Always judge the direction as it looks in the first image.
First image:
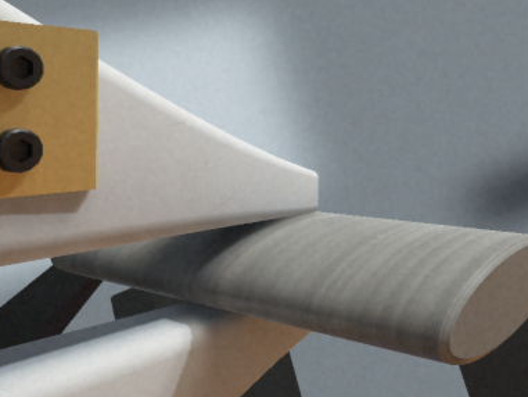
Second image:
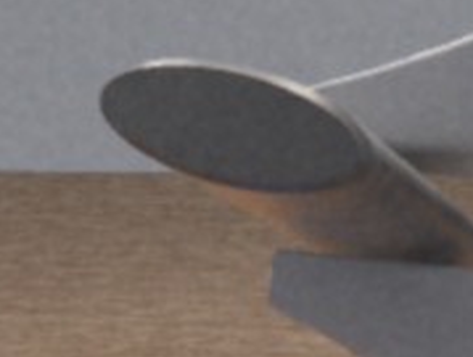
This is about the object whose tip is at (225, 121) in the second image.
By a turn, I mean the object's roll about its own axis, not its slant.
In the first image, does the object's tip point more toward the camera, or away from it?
away
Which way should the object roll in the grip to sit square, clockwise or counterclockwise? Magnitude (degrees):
clockwise, 10°
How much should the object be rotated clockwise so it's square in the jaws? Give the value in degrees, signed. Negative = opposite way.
10
